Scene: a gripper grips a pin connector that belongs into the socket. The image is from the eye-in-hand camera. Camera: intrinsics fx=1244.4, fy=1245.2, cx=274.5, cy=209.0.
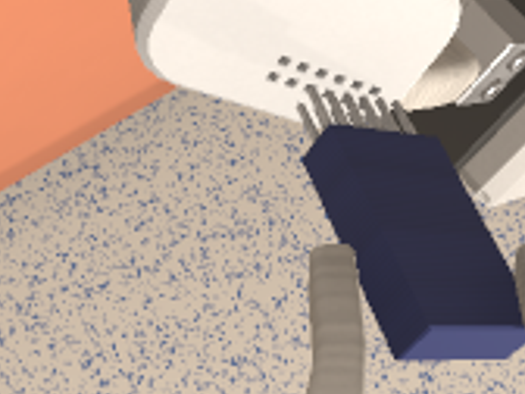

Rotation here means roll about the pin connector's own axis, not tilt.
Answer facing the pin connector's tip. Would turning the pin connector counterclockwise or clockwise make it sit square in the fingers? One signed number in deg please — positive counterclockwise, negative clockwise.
-31
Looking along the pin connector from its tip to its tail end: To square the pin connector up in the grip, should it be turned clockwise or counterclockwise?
Clockwise
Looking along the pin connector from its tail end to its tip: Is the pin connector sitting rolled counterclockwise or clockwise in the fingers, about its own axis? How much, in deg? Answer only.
Clockwise, 31 deg
